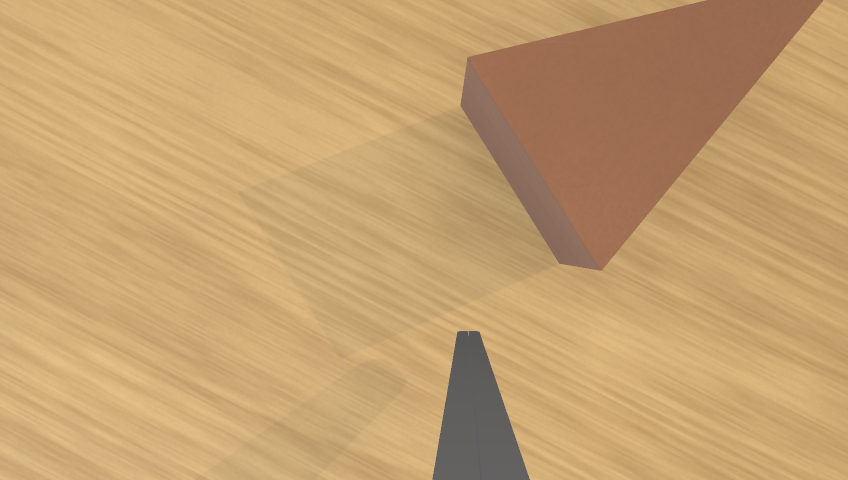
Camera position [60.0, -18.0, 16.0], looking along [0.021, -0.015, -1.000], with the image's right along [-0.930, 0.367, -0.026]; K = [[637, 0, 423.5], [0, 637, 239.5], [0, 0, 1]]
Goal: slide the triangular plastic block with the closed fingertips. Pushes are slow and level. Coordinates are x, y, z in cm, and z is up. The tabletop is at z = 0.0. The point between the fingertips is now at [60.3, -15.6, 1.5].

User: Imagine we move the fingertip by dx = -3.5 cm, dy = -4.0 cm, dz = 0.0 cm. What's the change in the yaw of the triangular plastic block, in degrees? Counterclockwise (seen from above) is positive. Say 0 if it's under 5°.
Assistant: -15

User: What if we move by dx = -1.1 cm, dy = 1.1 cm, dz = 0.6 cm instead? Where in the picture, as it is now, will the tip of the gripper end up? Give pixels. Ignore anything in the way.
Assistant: [534, 380]

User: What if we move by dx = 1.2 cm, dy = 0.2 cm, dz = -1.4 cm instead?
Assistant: [421, 361]
